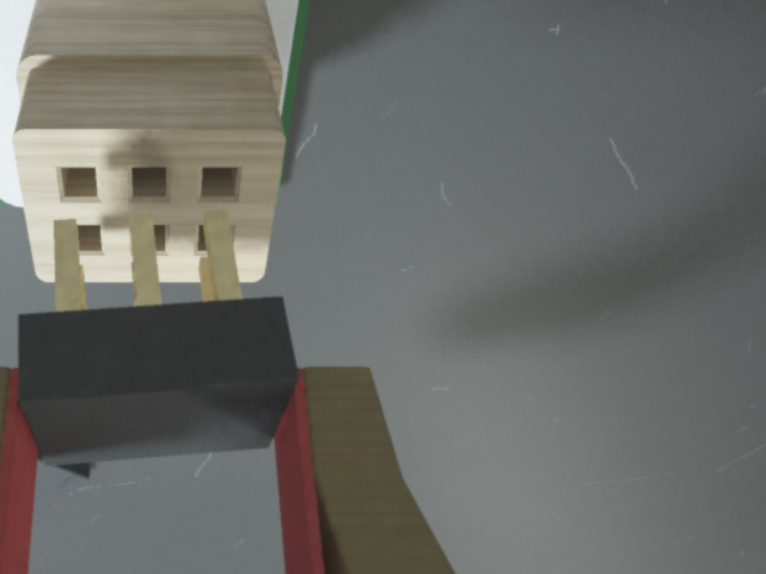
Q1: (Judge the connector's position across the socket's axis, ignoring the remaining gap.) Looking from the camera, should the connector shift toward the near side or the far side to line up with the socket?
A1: Far side
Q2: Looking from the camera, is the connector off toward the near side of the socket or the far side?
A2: Near side
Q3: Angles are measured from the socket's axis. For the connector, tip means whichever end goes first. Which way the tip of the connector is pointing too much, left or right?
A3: It points too much to the left.
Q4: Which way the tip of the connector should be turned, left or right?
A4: It should be turned to the right.
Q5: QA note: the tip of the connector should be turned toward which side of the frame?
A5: Right
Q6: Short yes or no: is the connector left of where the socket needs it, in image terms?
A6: Yes
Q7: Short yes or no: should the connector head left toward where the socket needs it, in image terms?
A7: No
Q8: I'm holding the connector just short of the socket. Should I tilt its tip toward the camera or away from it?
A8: Away from the camera.
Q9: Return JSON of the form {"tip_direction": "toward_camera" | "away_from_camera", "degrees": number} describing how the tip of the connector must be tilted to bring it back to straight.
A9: {"tip_direction": "away_from_camera", "degrees": 13}
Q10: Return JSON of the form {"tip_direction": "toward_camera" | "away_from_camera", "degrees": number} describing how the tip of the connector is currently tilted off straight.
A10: {"tip_direction": "toward_camera", "degrees": 13}
